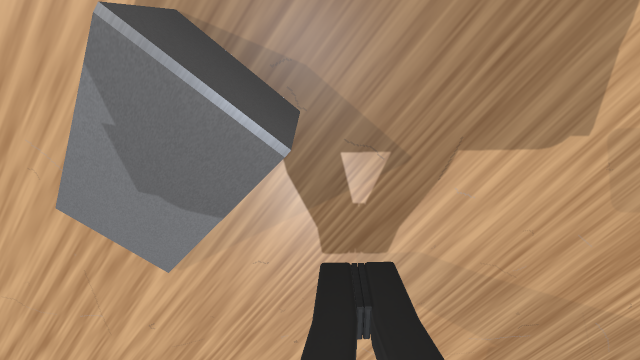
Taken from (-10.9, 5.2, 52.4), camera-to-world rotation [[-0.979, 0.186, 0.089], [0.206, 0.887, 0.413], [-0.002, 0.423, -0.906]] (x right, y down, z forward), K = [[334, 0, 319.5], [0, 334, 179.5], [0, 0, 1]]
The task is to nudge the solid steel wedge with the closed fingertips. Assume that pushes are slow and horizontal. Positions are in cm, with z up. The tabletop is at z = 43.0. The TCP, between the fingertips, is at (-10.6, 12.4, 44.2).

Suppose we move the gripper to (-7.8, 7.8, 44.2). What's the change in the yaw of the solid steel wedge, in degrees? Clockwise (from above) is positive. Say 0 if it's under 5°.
-9
